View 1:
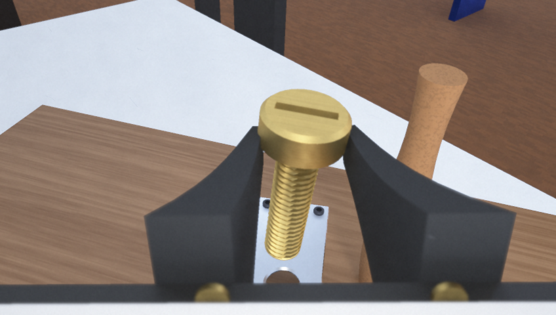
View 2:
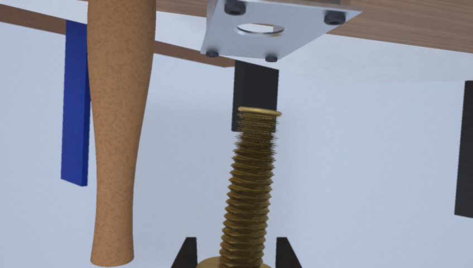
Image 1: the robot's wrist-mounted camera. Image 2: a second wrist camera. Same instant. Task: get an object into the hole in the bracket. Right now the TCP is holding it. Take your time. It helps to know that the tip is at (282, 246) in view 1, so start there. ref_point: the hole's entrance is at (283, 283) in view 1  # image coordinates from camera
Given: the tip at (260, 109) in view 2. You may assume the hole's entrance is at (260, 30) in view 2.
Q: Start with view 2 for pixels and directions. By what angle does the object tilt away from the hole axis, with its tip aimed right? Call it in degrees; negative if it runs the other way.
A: 4
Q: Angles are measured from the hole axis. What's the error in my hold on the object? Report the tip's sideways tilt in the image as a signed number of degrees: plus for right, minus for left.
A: 4°
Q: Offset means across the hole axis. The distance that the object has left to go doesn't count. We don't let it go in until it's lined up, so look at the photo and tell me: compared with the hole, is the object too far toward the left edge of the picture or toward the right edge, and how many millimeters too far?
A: Toward the right edge, 1.4 mm
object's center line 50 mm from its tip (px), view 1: (298, 157)
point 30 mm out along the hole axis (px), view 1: (286, 242)
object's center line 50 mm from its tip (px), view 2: (241, 250)
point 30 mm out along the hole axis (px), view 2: (255, 118)
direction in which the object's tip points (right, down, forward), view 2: [0.13, -0.99, -0.03]
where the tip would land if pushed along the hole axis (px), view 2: (264, 31)
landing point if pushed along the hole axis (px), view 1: (280, 283)
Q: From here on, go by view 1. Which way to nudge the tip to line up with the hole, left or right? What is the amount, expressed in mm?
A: right, 1.4 mm
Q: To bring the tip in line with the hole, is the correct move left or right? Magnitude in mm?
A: right, 1.4 mm
